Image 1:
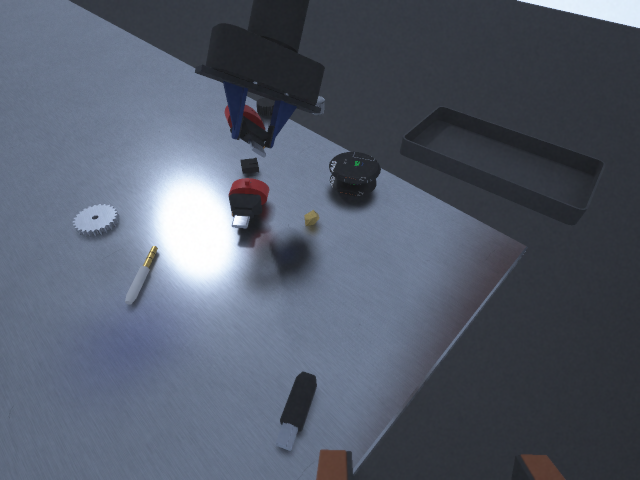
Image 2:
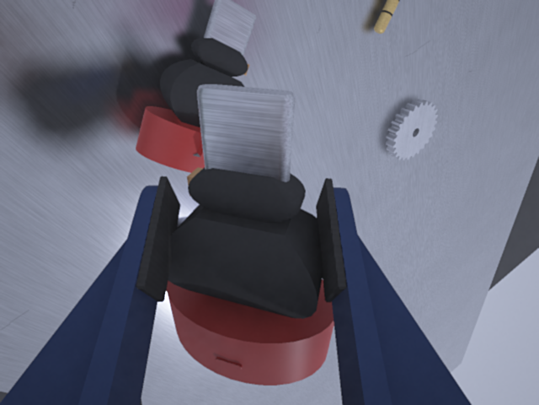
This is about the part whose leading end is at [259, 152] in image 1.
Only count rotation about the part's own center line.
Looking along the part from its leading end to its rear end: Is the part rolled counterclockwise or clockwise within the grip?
Clockwise
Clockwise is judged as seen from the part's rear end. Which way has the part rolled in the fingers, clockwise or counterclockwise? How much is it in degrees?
17° counterclockwise
